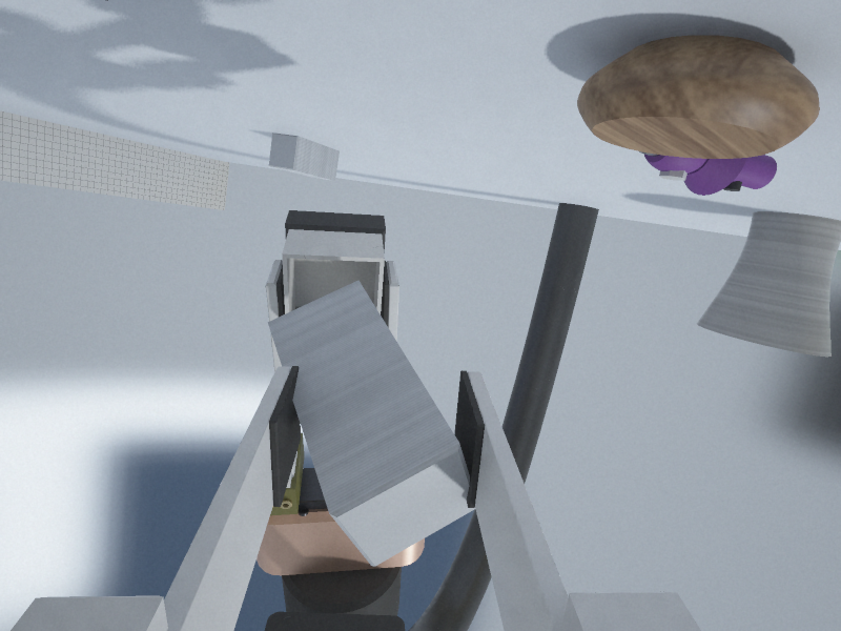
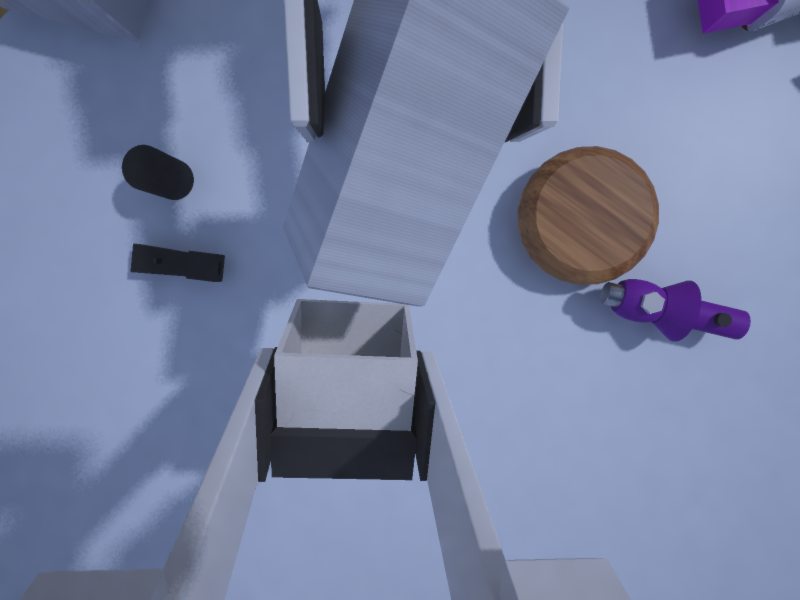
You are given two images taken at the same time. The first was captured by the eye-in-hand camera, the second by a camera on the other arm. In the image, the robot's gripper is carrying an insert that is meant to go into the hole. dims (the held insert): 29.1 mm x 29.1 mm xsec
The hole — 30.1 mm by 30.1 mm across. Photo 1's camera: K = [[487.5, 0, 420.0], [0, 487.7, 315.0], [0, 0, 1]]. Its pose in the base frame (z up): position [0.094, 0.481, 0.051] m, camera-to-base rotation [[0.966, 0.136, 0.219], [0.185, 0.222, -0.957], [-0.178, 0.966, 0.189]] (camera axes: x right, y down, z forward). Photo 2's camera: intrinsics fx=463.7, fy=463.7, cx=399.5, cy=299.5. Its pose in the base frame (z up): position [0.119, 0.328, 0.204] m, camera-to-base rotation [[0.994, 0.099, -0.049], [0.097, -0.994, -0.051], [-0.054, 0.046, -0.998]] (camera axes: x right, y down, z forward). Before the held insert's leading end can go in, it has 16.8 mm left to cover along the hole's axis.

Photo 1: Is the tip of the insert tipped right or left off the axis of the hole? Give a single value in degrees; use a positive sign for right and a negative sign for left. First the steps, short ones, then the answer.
Tip at (329, 332)
50 mm back along its center line: (386, 453)
If it were straight, that would be at (320, 455)
The difference has a component of 66.8 px right
At about 4.24 px/mm, that's 66.8 / 4.24 = 15.8 mm
Its rear end leans asin(15.8 / 50) = 18° that way, so its tip points left
=> -18
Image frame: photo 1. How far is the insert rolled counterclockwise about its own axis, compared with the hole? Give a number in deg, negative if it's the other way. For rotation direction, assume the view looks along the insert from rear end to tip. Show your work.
Across its tip, its midline runs from (289, 351) to (368, 313)
Matched to the hole, that would run from (286, 339) to (370, 325)
So it's rolled about 21° counterclockwise
=> 21
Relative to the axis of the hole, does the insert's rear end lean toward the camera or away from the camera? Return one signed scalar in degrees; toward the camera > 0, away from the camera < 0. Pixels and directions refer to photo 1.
-2
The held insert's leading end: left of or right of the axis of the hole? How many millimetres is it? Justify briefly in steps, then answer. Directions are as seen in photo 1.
Tip at (329, 332), hole at (333, 299)
Gap along the axis ≈ 16.8 mm
Pushed straight in, it lands at (331, 304)
Its miss has a component of 1.3 px left
Scale that way ≈ 2.95 px/mm
Offset = 1.3 / 2.95 = 0.4 mm
=> Left, 0.4 mm
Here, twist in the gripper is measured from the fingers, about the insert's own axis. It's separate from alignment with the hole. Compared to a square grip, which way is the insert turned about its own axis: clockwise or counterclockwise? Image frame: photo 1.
Counterclockwise
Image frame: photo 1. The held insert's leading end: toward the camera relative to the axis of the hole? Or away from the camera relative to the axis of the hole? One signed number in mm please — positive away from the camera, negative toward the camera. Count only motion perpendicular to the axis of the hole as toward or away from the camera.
2.1
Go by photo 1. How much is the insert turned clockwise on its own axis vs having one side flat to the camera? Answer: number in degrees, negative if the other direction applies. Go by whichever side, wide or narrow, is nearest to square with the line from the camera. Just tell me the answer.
-1
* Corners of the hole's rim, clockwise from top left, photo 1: (286, 258), (380, 262), (375, 336), (290, 334)
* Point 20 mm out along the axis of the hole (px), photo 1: (331, 332)
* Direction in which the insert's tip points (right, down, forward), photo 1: [-0.41, -0.57, 0.71]
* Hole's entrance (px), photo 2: (350, 326)
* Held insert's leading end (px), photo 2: (349, 268)
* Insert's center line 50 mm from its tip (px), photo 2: (434, 55)
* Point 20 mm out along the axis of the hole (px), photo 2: (352, 253)
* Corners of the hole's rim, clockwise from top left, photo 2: (301, 300), (404, 305), (411, 357), (281, 352)
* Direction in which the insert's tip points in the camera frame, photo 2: [-0.38, 0.83, 0.40]
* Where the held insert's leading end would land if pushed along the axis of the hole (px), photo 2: (347, 329)
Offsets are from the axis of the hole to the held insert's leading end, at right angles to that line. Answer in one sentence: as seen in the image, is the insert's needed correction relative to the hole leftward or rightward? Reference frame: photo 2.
Its needed correction is rightward.
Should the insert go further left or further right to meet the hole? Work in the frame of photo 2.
right
